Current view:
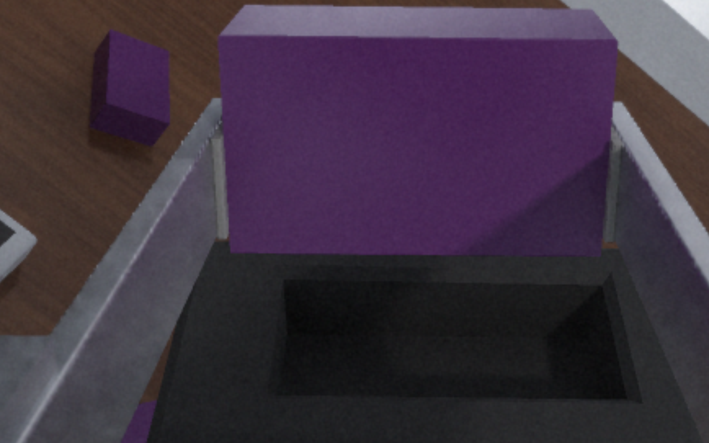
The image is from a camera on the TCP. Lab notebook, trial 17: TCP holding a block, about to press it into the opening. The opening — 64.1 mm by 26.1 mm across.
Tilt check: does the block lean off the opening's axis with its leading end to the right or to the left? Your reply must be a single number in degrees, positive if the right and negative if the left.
+3
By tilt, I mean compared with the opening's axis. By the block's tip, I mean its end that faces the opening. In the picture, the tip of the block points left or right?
right
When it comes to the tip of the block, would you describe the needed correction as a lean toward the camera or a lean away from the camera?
Away
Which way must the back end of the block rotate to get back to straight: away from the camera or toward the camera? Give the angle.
Toward the camera, 19°
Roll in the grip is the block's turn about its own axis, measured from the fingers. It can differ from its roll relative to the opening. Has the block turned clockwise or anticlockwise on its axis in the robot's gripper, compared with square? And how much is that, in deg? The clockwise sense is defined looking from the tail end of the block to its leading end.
0°
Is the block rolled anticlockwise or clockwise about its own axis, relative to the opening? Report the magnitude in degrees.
Clockwise, 1°
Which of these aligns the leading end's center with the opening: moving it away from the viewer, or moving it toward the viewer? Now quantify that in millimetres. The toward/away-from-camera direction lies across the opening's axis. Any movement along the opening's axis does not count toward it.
Away, 2.2 mm
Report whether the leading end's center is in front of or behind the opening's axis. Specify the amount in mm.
In front, 2.2 mm
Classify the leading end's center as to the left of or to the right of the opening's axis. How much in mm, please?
Left, 6.7 mm
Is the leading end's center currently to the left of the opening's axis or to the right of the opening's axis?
Left
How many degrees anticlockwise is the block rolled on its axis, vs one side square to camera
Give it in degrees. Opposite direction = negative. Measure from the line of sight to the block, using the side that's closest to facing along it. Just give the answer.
0
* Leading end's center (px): [416, 226]
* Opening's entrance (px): [446, 329]
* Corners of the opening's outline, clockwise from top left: [282, 272], [603, 278], [629, 393], [266, 388]
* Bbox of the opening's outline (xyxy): [266, 272, 629, 393]
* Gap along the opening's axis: 29.1 mm
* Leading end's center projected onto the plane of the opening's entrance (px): [409, 336]
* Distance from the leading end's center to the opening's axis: 7.1 mm
